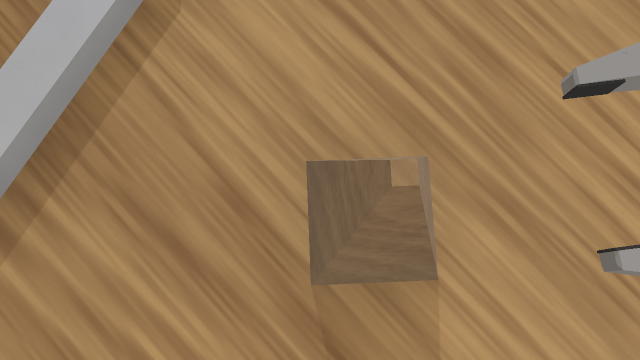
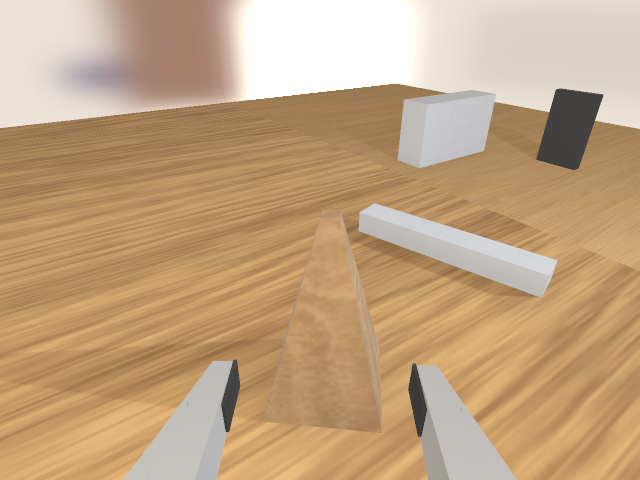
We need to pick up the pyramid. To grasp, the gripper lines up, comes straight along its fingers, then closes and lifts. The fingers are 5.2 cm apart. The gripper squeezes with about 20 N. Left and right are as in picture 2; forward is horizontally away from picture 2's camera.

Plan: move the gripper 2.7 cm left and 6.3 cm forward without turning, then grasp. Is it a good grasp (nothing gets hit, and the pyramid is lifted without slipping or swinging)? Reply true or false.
false
